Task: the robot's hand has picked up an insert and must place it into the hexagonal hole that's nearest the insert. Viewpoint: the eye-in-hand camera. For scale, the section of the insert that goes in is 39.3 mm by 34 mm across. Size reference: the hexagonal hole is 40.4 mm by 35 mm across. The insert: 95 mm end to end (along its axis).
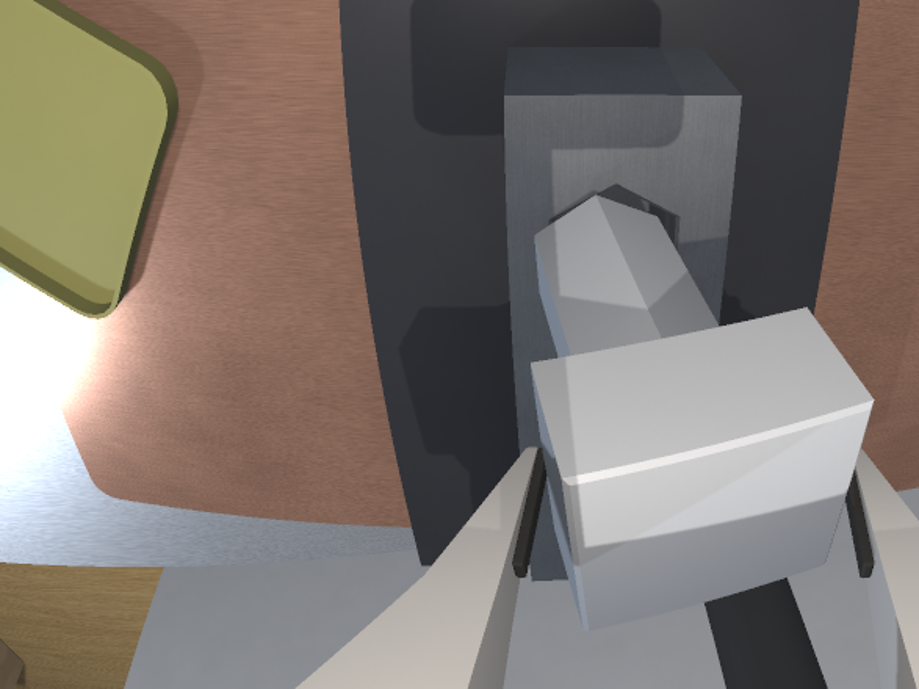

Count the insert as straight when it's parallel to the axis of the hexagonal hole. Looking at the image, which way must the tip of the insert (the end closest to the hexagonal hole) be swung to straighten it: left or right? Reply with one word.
right
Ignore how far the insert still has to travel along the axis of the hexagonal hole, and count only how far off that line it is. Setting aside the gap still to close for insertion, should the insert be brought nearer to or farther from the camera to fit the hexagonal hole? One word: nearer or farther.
farther
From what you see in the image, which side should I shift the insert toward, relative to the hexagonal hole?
The right
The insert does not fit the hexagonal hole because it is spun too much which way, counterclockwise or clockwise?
counterclockwise
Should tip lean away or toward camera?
away
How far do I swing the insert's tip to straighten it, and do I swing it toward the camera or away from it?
7.3°, away from the camera
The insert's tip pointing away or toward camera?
toward
